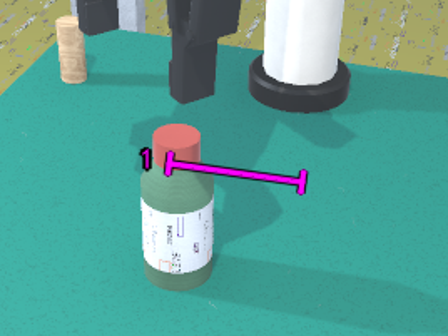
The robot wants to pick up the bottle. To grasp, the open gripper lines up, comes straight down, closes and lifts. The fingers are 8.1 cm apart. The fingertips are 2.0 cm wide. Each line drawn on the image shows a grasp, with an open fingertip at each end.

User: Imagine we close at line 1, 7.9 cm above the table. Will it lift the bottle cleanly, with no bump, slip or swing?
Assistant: No
